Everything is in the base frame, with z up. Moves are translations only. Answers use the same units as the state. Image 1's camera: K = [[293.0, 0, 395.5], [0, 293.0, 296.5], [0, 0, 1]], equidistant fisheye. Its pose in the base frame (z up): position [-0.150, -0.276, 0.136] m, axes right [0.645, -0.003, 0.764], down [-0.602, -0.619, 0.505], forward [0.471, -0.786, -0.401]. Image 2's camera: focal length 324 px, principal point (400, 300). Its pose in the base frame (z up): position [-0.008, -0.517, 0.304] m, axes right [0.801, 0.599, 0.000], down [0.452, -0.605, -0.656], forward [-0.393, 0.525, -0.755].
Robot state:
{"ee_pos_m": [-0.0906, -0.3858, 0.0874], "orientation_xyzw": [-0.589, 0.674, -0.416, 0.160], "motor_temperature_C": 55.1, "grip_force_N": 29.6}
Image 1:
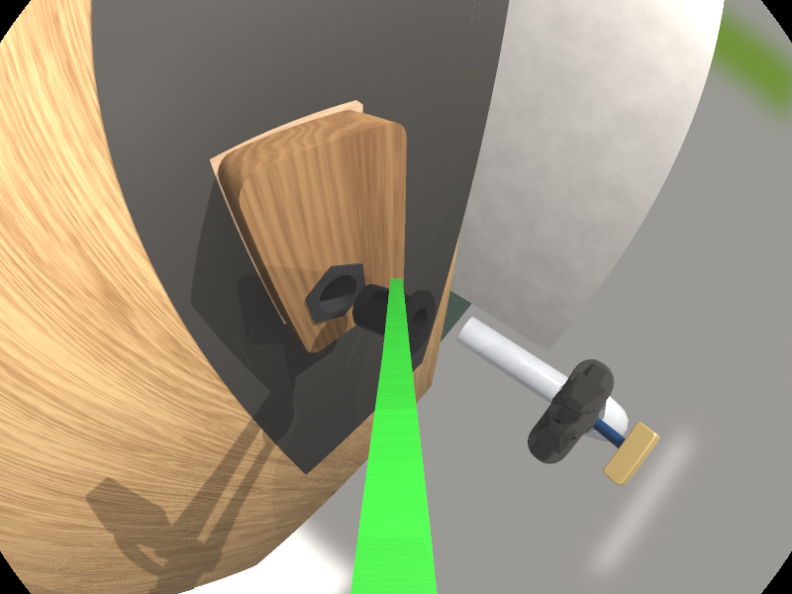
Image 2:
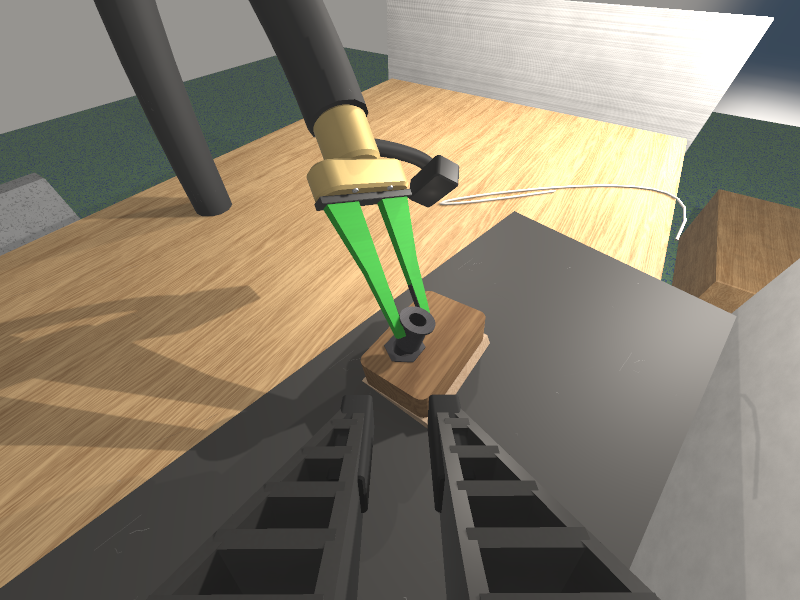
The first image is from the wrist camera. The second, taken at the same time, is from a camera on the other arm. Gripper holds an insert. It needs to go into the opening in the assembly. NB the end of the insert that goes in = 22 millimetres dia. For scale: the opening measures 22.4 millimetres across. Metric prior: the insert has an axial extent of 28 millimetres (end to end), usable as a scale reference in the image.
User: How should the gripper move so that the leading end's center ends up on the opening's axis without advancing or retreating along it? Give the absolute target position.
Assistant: [-0.0979, -0.3831, 0.0864]
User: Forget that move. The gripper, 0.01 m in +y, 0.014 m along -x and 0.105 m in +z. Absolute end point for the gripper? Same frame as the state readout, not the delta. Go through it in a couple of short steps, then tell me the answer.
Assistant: Now at [-0.0906, -0.3858, 0.0874]
Move by [-0.0140, 0.0100, 0.1050]
x: -0.0906 - 0.0140 = -0.1046
y: -0.3858 + 0.0100 = -0.3758
z: 0.0874 + 0.1050 = 0.1924
Answer: [-0.1046, -0.3758, 0.1924]
